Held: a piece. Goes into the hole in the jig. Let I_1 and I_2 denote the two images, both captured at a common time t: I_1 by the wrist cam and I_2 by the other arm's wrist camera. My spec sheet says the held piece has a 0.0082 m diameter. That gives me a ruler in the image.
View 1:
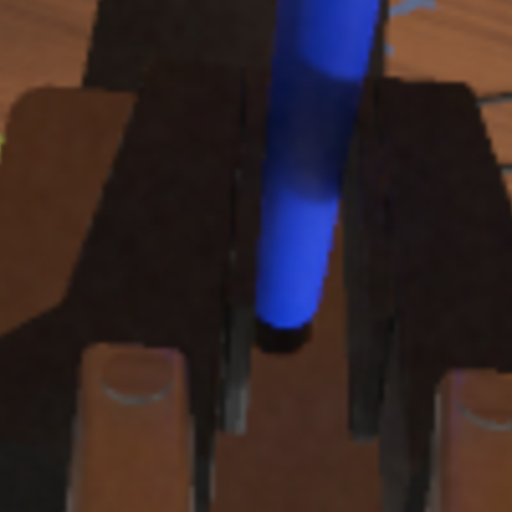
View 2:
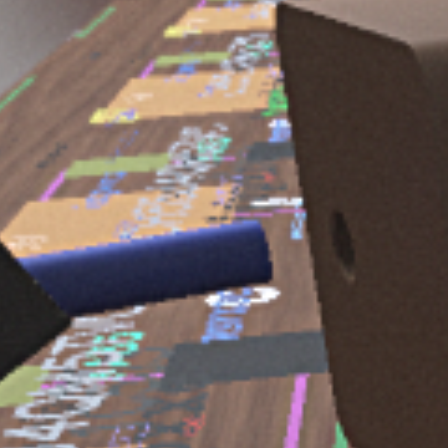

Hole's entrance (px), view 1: (279, 321)
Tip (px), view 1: (285, 295)
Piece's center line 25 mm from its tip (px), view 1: (299, 197)
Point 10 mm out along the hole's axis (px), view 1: (283, 289)
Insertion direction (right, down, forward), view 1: [-0.06, 0.55, 0.83]
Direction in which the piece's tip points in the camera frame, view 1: [-0.06, 0.55, 0.83]
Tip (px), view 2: (262, 251)
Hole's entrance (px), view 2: (342, 245)
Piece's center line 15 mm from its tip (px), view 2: (144, 271)
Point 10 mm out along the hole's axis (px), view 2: (268, 258)
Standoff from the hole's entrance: 1.1 cm
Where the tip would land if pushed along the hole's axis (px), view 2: (341, 237)
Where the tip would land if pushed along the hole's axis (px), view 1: (280, 329)
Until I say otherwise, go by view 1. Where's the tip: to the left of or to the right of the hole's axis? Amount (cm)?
0.0 cm
